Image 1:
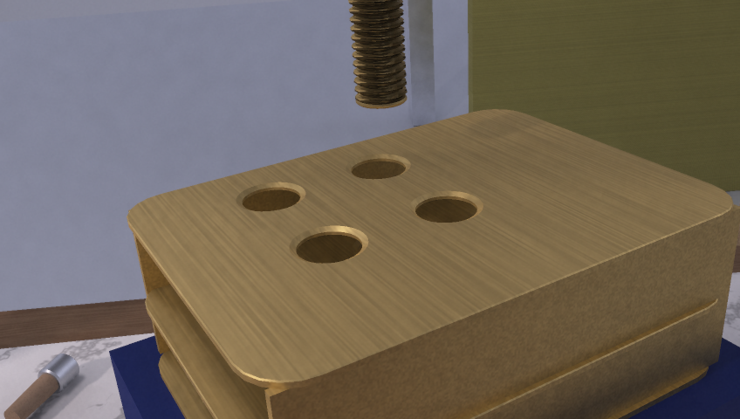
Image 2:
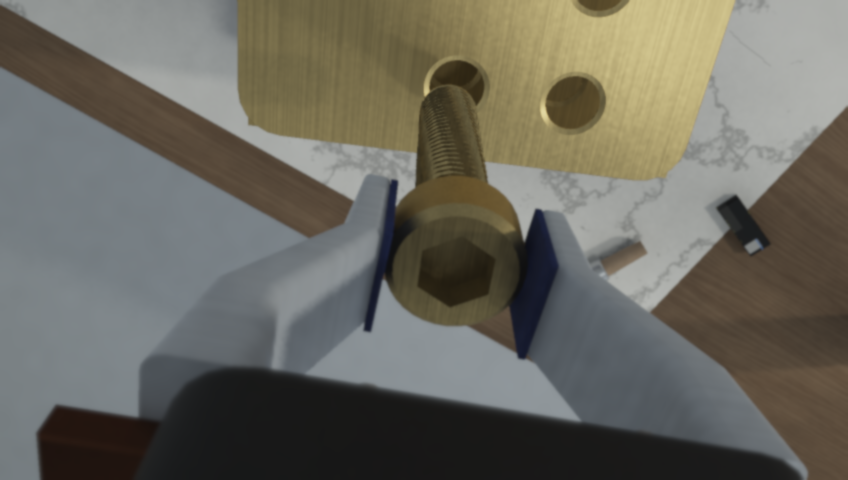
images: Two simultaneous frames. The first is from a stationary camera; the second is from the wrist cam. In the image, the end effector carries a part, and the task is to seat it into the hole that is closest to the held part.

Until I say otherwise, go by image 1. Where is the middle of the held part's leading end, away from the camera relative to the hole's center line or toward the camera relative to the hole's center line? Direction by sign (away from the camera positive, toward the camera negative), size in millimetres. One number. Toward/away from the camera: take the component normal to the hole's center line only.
+2.8
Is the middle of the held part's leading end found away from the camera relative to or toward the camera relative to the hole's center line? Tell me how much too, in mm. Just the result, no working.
away, 2.8 mm
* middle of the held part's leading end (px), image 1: [381, 101]
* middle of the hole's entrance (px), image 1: [378, 166]
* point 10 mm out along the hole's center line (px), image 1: [376, 141]
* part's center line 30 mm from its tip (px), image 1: [376, 20]
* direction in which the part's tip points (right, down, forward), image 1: [0.06, 0.90, 0.43]
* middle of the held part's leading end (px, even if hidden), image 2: [447, 111]
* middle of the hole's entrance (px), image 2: [456, 88]
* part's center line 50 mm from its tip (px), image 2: [450, 167]
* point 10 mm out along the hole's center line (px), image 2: [457, 96]
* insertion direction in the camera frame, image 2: [0.00, -0.49, 0.87]
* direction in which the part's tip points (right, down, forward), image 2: [0.00, -0.49, 0.87]
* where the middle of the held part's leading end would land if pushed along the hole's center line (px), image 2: [446, 90]
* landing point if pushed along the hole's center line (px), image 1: [384, 162]
